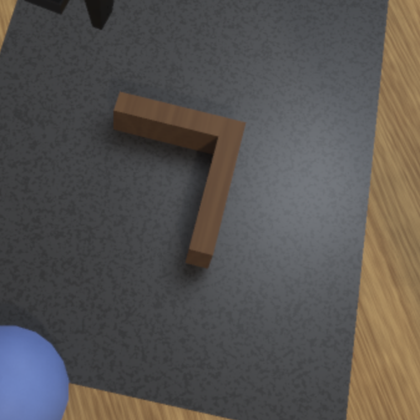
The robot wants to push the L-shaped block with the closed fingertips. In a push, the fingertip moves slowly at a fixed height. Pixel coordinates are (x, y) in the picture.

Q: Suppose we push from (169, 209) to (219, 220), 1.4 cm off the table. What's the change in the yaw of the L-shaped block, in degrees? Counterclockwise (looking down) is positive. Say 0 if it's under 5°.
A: 15

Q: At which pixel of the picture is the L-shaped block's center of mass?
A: (194, 162)

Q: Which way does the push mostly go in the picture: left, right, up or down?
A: right
